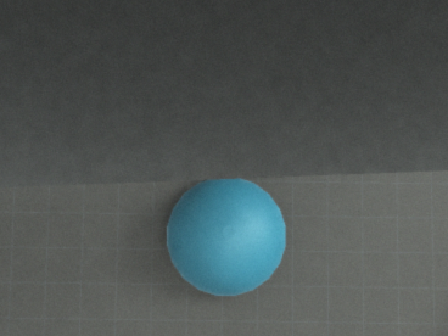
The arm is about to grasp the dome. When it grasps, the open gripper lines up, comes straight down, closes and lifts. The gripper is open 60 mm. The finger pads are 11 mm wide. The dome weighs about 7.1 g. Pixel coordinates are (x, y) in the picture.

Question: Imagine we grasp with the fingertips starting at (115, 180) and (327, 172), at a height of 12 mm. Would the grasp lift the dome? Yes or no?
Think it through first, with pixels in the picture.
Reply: Way in: clear.
The fingers overlap it by 3 mm from their tips.
They meet a corner or a slope.
That's too steep for friction to hold.
Answer: No
